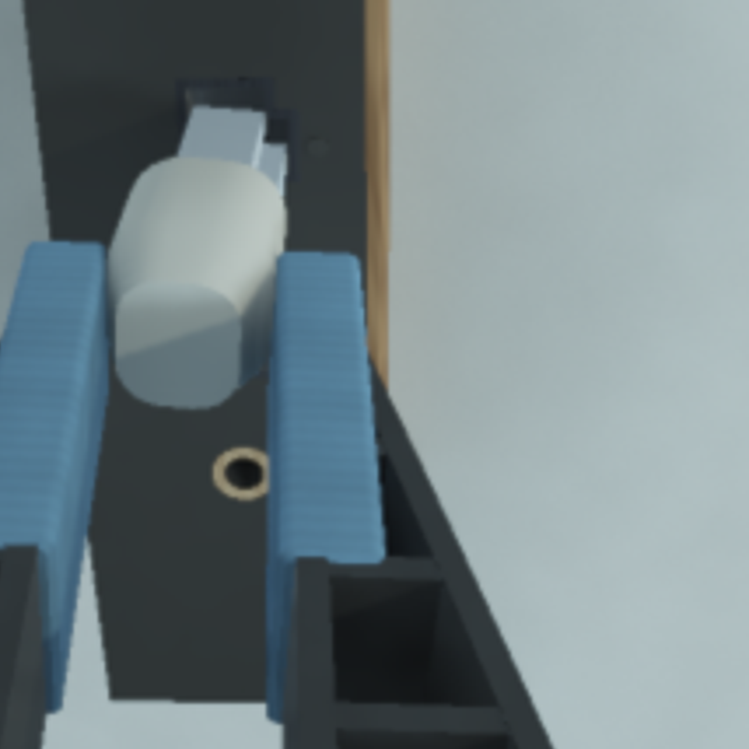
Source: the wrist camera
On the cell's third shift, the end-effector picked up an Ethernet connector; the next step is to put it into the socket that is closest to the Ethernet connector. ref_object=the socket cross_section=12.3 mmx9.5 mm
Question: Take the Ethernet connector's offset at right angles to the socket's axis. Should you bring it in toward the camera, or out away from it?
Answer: In toward the camera
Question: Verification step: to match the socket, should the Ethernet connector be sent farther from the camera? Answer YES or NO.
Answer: NO
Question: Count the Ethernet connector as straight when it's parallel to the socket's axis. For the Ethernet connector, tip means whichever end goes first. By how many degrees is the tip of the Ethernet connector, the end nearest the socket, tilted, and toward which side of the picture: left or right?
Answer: 4° to the right
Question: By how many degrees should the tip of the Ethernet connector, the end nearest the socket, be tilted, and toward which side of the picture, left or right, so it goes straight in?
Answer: 4° to the left
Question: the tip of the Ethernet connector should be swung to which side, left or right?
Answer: left
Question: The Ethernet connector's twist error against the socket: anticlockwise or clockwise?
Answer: The twist error is clockwise.
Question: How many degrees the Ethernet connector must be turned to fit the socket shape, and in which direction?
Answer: 5° counterclockwise
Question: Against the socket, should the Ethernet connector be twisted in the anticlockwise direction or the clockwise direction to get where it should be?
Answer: anticlockwise
